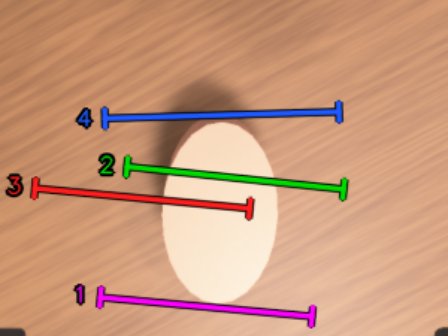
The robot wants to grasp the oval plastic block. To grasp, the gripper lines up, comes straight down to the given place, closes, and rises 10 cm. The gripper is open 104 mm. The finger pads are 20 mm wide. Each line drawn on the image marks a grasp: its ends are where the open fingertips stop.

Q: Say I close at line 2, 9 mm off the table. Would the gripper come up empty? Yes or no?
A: No
